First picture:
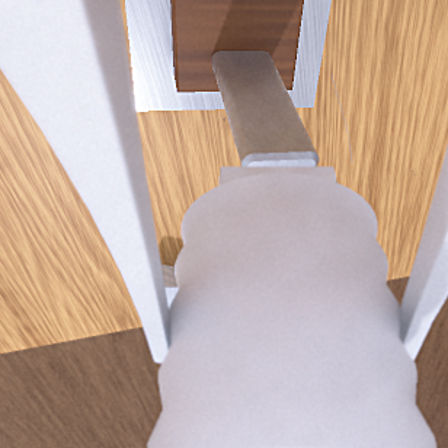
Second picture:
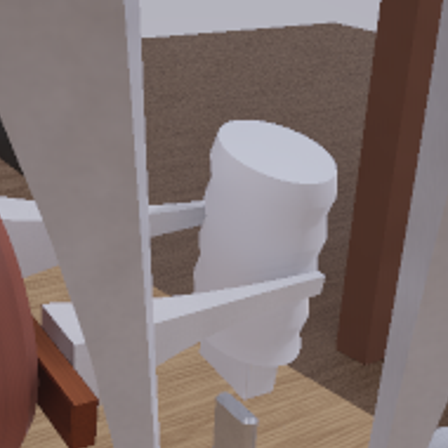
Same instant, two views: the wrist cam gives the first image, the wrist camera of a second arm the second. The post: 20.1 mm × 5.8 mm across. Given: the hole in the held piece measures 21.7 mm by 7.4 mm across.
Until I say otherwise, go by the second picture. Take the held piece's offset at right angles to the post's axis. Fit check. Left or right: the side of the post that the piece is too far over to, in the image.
Left

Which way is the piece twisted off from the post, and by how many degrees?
Counterclockwise, 4.1°

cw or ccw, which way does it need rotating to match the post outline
cw

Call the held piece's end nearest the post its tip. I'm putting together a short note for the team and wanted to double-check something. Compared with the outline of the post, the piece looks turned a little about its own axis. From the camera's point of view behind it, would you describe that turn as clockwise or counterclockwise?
Counterclockwise

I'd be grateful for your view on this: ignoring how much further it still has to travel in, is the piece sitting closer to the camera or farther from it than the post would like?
closer

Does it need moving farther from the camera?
Yes.

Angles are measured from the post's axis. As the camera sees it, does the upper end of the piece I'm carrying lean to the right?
Yes

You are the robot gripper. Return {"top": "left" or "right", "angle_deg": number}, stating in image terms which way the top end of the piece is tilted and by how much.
{"top": "right", "angle_deg": 5.3}

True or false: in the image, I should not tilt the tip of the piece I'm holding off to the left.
True

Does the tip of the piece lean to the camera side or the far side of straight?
It leans to the far side, by 8.9°.

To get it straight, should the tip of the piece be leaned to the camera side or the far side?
Lean it 8.9° to the camera side.

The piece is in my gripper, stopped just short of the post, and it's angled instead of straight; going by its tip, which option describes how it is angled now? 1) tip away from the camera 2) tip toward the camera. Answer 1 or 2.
1
